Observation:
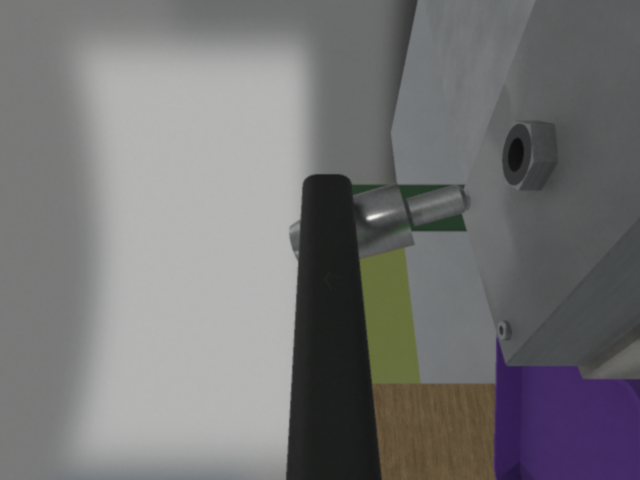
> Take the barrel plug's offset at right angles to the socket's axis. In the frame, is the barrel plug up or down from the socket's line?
It's down from the line in the frame.

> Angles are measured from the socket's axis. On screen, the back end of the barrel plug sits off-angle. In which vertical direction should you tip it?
Up

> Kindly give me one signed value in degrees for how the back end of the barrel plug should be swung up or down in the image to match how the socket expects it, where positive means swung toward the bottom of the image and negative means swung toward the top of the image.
-17°

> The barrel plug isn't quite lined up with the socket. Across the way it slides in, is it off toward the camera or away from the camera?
away

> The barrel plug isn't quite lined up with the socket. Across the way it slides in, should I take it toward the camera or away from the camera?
toward

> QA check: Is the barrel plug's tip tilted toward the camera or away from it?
The tip is tilted 10° toward the camera.
